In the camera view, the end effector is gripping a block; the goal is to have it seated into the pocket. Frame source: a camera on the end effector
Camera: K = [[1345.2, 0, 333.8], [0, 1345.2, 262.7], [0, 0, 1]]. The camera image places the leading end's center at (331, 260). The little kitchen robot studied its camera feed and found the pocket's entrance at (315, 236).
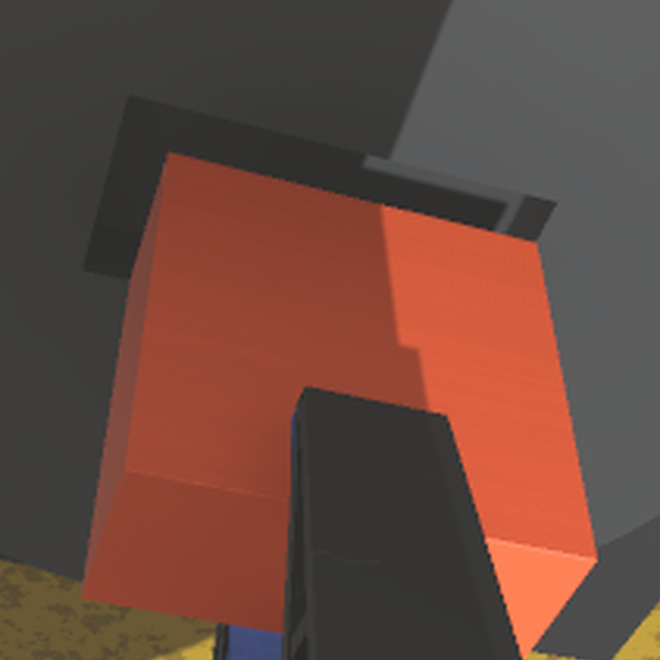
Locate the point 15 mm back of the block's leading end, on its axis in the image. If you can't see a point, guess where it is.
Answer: (332, 347)
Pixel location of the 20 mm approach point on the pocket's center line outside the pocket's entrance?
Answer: (316, 353)
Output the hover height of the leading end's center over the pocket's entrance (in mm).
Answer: 3 mm
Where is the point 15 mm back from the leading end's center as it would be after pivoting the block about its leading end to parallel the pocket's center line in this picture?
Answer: (333, 348)
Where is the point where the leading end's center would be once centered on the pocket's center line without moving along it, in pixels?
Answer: (315, 253)
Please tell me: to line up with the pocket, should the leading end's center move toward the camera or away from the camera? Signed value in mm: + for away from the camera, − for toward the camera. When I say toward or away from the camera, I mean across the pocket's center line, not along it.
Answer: -1
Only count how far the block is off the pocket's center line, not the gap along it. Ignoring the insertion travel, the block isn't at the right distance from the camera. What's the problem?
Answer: It's too far from the camera.
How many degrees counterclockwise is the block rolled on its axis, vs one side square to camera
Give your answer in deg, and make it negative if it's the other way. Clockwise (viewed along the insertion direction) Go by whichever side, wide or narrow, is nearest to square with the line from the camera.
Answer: -18.4
